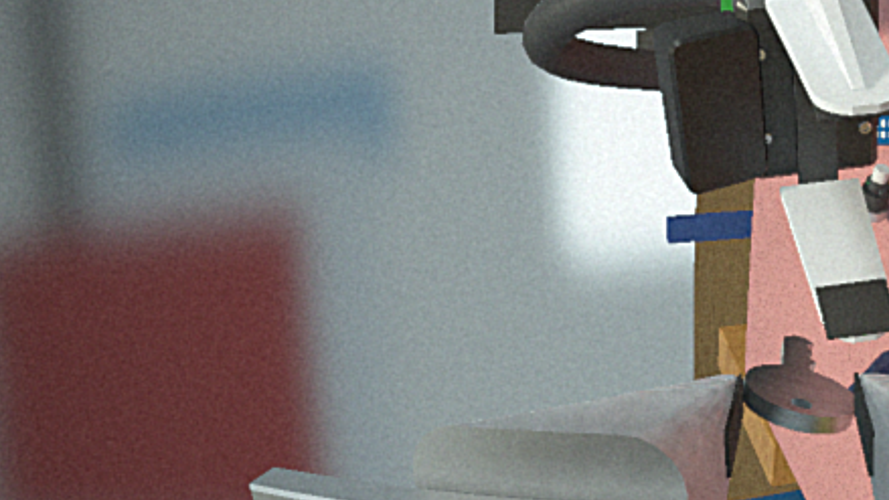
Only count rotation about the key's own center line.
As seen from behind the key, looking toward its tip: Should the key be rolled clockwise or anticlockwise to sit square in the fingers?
Anticlockwise

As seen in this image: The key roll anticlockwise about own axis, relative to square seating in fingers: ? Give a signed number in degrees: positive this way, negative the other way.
-15.3

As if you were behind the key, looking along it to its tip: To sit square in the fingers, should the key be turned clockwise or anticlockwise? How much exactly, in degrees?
15.3° anticlockwise

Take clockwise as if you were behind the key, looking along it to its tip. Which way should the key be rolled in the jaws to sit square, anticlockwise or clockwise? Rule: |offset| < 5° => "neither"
Anticlockwise
